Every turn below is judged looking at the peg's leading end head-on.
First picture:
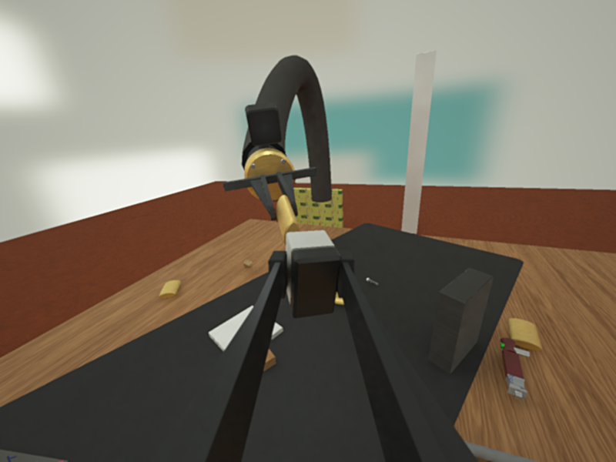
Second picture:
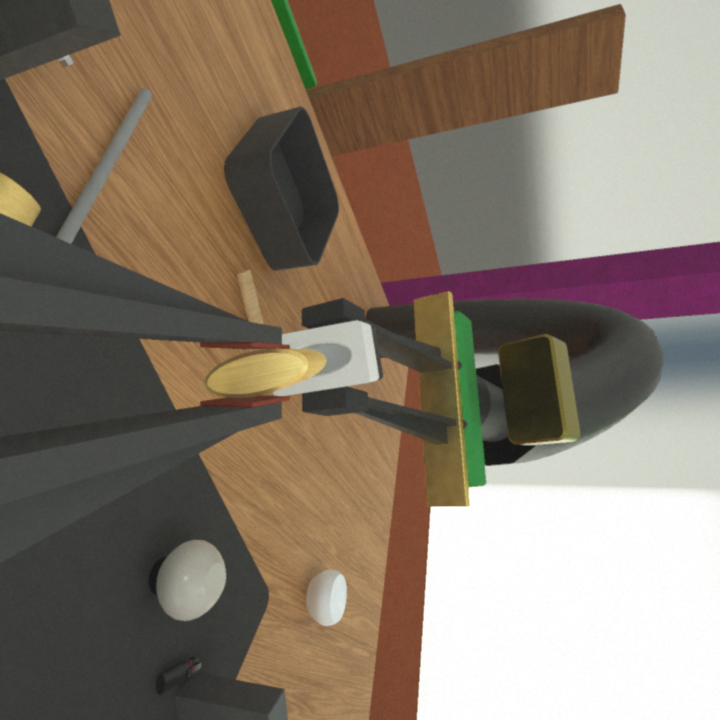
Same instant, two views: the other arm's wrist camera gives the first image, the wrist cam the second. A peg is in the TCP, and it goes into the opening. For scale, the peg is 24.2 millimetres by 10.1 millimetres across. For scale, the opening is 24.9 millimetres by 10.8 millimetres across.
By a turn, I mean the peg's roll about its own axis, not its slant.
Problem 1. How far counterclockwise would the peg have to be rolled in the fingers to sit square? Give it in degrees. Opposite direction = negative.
12
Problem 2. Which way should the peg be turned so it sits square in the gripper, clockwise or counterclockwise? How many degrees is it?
12 deg counterclockwise
